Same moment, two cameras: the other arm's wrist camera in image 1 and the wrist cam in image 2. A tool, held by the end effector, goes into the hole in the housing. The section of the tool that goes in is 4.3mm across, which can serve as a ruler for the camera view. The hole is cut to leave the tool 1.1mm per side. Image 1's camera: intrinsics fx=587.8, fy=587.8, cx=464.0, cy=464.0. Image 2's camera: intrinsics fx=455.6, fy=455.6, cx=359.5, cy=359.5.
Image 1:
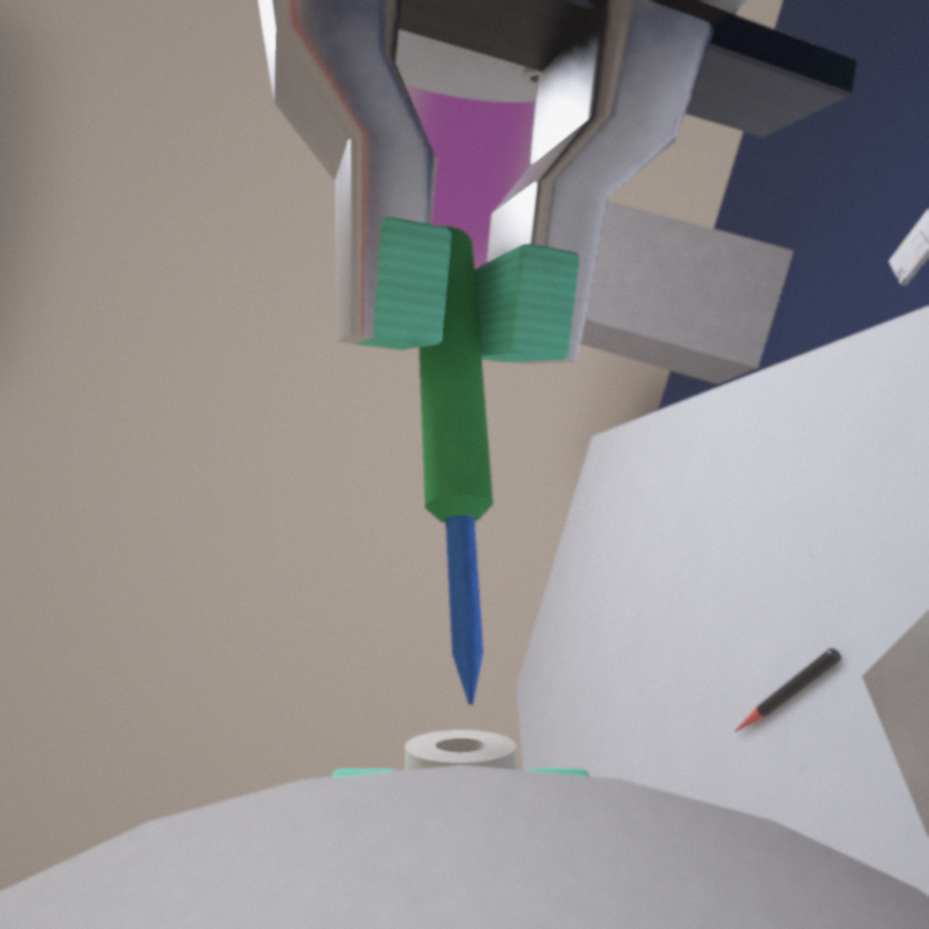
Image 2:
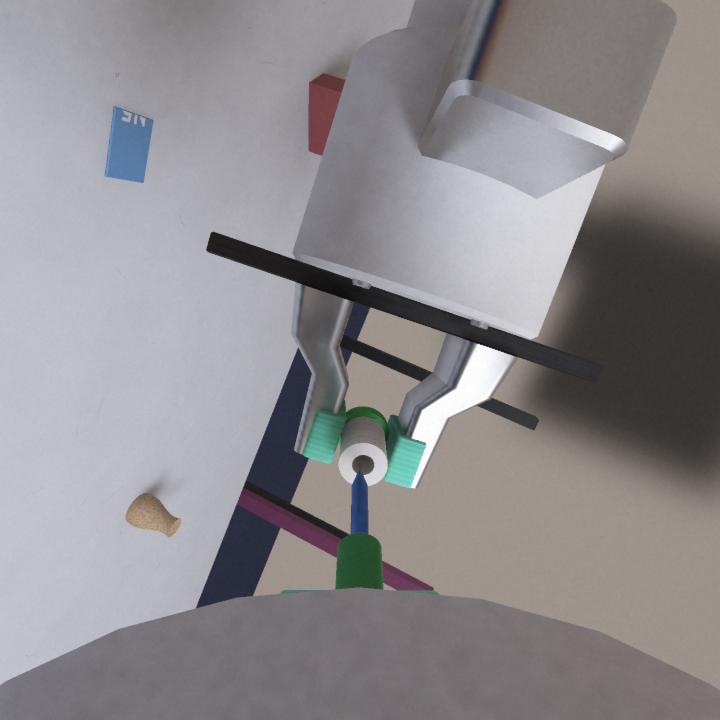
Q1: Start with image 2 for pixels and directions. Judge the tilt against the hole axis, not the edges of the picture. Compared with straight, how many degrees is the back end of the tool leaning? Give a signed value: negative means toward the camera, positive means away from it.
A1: +9.9°
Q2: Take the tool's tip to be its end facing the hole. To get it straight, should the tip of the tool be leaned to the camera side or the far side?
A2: Lean it 9.9° to the far side.
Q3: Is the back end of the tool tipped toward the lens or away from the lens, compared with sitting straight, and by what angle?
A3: Away from the lens, 9.9°
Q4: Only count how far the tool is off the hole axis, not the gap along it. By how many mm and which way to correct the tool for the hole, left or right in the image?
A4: 0.9 mm right
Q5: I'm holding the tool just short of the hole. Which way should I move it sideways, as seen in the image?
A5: Right.
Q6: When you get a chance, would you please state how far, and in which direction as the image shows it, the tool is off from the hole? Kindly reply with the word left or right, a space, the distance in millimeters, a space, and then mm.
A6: left 0.9 mm
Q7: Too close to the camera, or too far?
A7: Too close.
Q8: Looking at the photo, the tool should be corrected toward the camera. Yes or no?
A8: No
